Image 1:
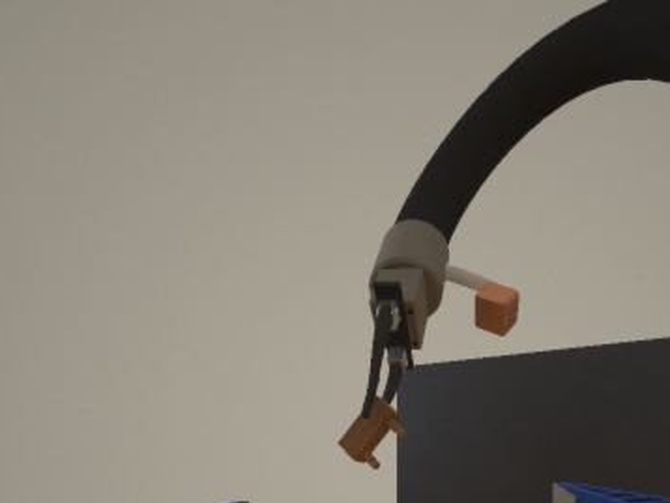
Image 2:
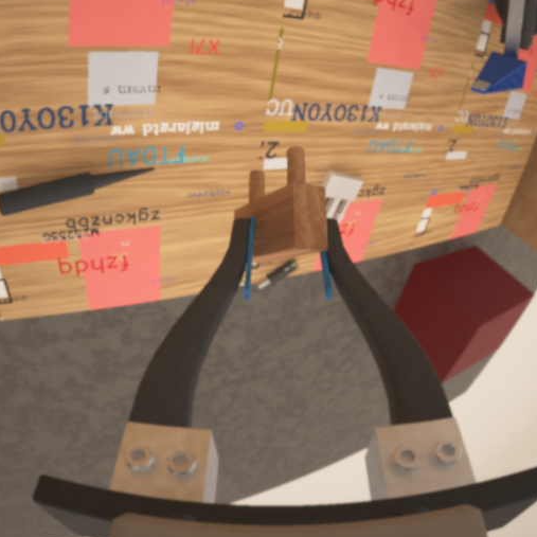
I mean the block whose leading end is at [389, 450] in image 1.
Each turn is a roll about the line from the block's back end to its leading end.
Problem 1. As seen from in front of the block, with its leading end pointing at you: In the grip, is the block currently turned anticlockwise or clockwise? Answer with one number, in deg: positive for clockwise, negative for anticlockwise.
-30
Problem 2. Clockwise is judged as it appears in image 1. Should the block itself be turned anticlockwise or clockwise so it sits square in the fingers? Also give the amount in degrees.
Clockwise, 30 degrees
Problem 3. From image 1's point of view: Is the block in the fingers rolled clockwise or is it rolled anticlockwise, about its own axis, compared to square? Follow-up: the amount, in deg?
Anticlockwise, 30 degrees
